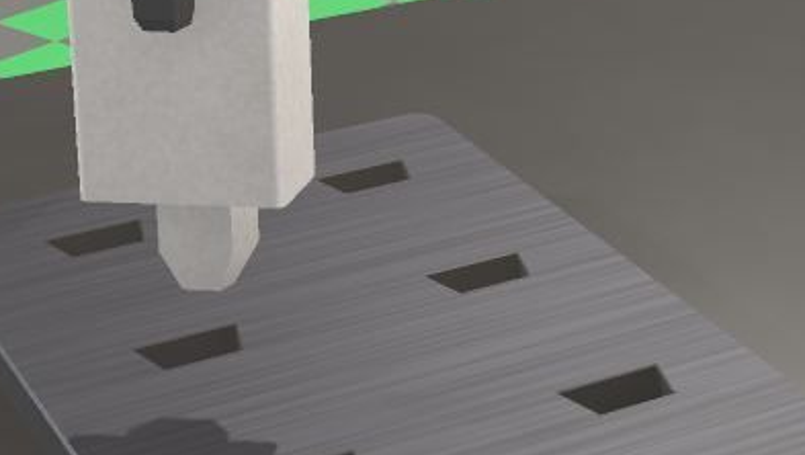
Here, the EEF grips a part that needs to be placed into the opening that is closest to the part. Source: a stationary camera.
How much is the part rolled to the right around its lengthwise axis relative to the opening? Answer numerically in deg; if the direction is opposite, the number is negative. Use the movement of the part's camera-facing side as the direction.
-36

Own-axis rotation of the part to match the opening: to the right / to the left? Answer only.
Right

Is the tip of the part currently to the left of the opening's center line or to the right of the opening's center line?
Right

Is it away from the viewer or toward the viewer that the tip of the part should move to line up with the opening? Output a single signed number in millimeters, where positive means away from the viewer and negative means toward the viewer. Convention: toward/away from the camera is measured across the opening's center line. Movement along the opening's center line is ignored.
6.7

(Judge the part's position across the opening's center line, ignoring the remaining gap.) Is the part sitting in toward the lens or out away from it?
in

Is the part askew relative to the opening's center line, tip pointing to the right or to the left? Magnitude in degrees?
Left, 3 degrees

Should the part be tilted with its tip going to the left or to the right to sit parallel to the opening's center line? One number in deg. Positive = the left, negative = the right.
-3

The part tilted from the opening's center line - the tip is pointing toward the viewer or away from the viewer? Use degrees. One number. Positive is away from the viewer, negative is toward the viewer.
-8

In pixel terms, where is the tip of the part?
(205, 286)

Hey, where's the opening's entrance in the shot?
(194, 347)

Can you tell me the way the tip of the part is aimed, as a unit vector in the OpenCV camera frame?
[0.00, 0.96, 0.29]

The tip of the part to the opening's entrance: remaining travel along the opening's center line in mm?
10.6 mm

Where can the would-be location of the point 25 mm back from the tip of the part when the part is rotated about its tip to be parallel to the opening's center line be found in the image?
(182, 69)

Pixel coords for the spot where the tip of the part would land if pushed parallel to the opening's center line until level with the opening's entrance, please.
(214, 372)

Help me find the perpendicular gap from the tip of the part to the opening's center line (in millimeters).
7.0 mm
